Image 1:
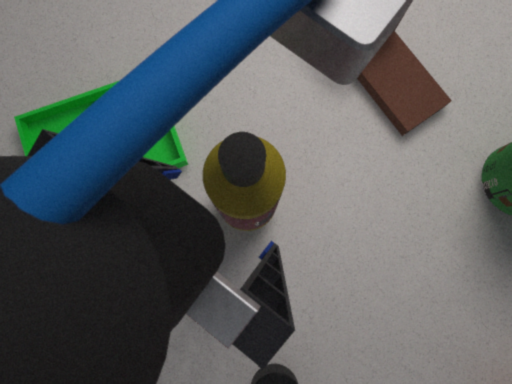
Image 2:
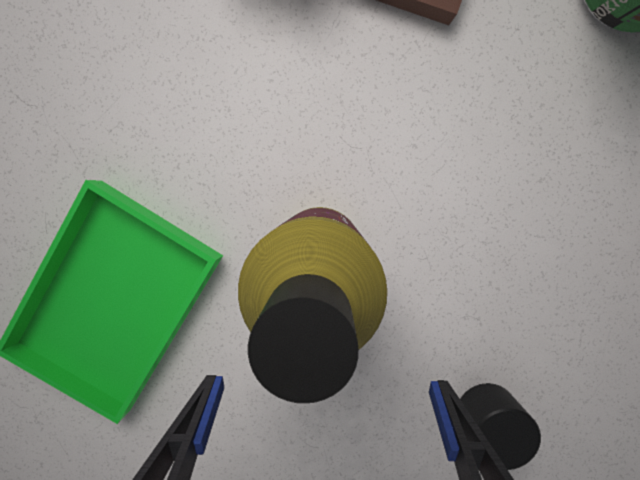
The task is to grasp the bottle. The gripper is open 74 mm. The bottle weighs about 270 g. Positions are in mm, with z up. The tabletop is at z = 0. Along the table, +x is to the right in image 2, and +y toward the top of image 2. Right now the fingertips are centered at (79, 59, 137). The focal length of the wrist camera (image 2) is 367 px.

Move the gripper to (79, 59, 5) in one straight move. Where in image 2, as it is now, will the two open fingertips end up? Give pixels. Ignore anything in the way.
(276, 287) and (379, 289)

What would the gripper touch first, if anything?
The bottle

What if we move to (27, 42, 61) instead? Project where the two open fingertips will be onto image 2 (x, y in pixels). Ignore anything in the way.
(173, 340) and (300, 343)

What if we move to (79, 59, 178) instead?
(178, 464) and (474, 472)
